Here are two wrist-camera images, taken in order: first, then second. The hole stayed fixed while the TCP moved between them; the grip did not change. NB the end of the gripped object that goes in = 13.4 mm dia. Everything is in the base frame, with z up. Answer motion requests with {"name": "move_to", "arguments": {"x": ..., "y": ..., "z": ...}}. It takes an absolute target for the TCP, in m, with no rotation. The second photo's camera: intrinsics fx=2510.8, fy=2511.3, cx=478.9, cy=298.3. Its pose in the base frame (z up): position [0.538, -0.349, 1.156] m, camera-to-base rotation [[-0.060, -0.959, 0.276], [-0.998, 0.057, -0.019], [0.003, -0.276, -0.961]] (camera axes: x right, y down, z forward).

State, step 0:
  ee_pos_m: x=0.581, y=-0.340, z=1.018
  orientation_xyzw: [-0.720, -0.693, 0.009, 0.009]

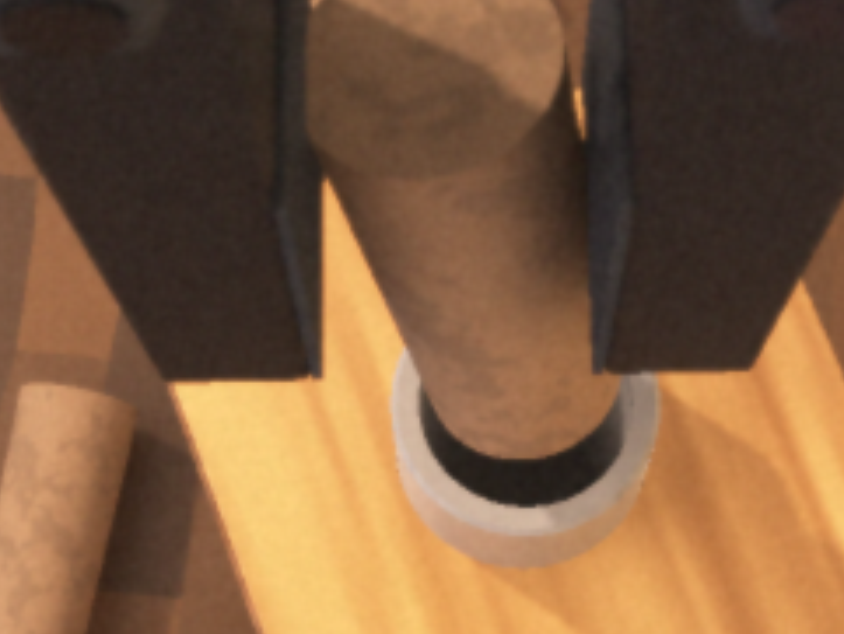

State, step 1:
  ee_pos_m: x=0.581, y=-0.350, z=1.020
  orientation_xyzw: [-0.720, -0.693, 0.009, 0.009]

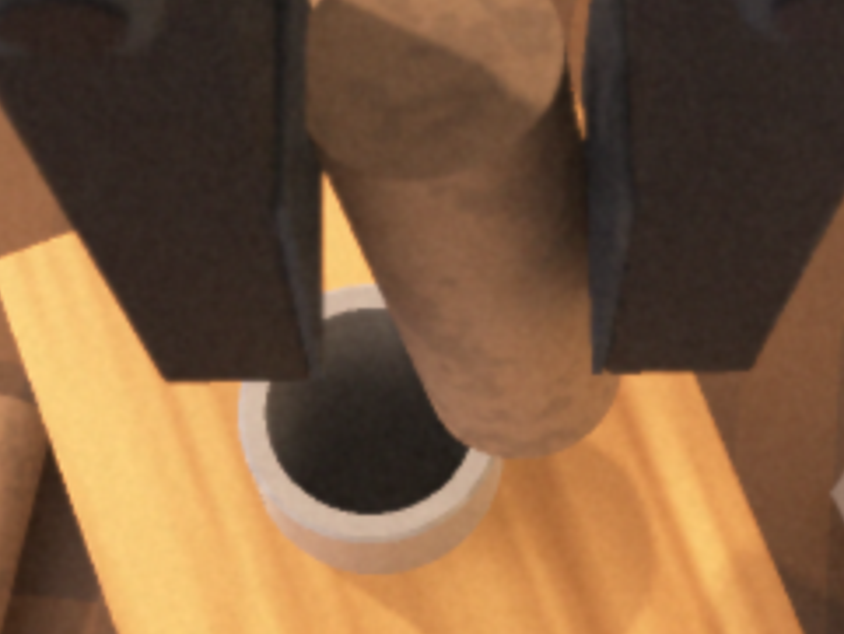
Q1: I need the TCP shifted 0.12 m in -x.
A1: {"name": "move_to", "arguments": {"x": 0.461, "y": -0.350, "z": 1.020}}
